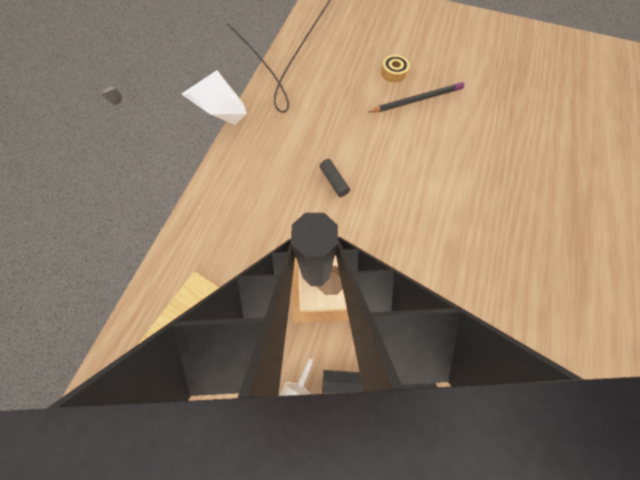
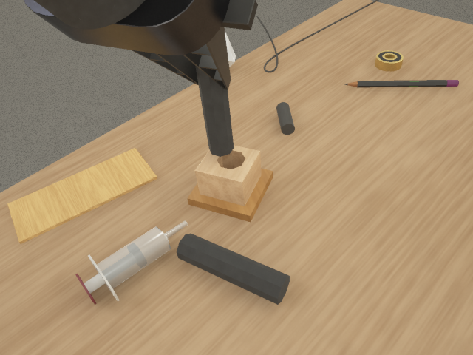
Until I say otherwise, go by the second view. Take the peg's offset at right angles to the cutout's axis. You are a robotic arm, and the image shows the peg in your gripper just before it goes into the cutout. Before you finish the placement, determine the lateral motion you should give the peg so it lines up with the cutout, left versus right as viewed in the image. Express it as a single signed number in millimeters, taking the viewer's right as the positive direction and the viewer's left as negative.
+7.7 mm

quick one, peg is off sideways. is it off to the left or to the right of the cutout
to the left

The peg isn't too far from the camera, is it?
Yes, it is.

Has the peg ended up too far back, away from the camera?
Yes
